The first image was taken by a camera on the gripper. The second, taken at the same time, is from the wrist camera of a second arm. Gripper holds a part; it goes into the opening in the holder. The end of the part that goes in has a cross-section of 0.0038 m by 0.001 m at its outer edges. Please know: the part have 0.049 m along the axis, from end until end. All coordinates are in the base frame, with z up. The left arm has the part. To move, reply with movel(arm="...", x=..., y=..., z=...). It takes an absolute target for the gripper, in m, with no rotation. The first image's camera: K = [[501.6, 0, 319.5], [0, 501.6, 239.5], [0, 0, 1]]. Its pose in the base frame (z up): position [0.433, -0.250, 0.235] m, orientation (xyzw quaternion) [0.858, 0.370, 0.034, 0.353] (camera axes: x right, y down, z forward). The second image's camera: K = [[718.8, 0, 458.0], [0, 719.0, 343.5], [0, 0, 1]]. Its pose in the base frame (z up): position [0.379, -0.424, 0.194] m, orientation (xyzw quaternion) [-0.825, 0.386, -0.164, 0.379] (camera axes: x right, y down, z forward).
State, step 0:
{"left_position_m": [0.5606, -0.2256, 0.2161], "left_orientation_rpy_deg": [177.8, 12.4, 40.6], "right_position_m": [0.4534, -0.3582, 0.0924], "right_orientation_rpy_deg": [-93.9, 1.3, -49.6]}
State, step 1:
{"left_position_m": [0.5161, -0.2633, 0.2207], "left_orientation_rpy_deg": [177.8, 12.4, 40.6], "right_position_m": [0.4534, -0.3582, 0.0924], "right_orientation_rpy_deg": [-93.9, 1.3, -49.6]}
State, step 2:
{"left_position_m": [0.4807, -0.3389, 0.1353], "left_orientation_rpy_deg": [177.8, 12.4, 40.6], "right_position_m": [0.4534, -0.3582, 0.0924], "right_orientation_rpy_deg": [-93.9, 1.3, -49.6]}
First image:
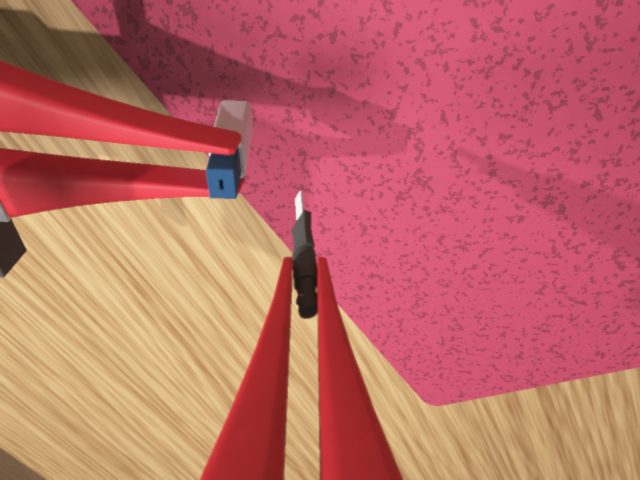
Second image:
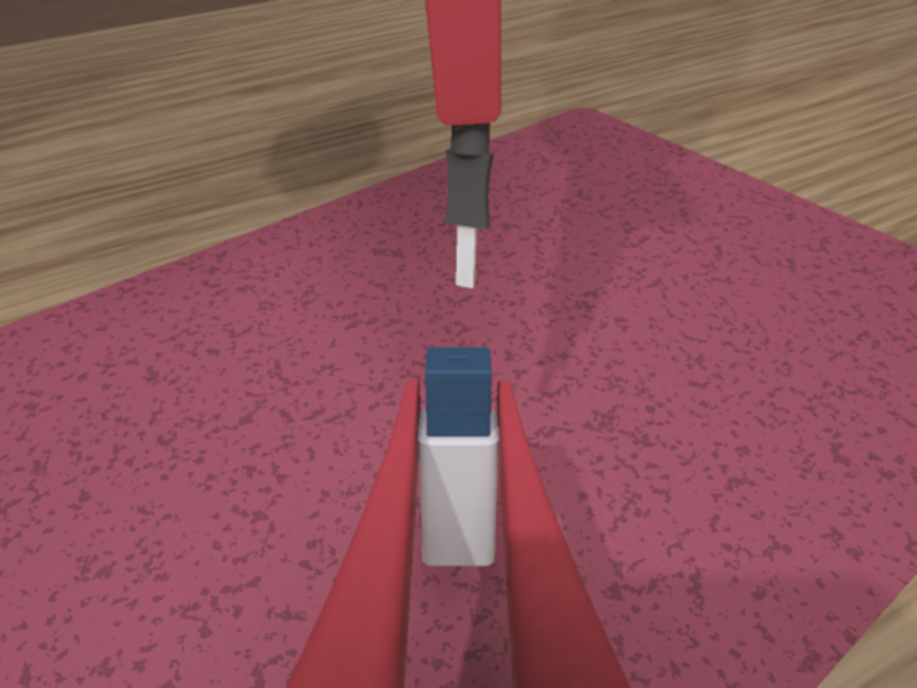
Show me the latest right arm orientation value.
[-93.9, 1.3, -49.6]
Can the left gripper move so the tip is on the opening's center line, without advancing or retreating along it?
movel(arm="left", x=0.4606, y=-0.3542, z=0.1409)
